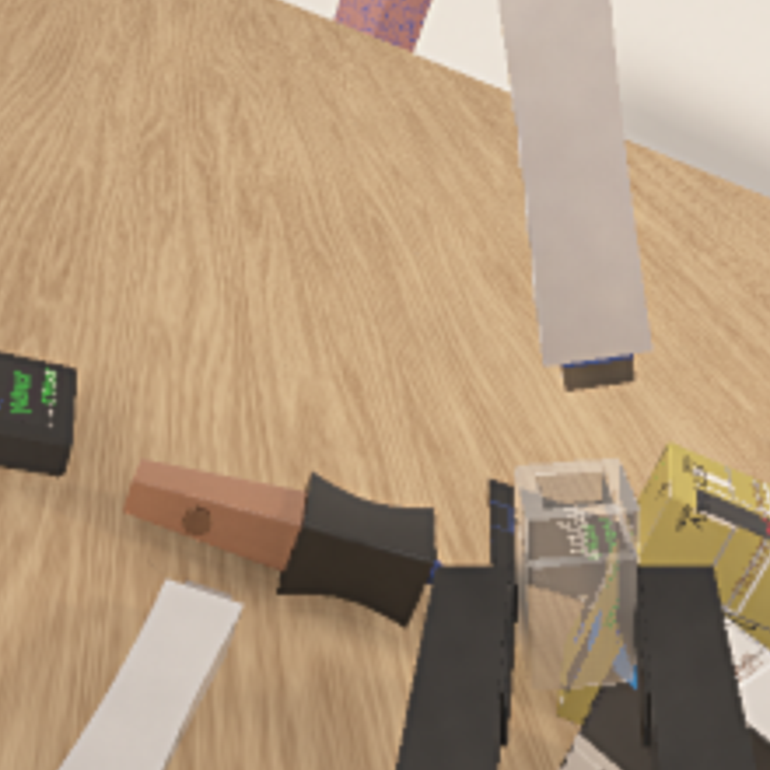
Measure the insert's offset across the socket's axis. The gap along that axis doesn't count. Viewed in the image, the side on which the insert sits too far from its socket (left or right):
Right

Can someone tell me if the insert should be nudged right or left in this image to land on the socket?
It should be nudged left.

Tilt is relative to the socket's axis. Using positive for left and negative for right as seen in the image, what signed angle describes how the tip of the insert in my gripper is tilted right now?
-7°

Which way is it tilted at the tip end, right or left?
right

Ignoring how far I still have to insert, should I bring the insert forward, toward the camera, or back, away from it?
I should bring it back.

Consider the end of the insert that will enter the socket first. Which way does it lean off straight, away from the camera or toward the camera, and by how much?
Away from the camera, 2°

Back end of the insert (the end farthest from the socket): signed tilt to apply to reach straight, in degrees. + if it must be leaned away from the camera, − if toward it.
2°

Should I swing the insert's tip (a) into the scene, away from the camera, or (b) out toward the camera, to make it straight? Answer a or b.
b
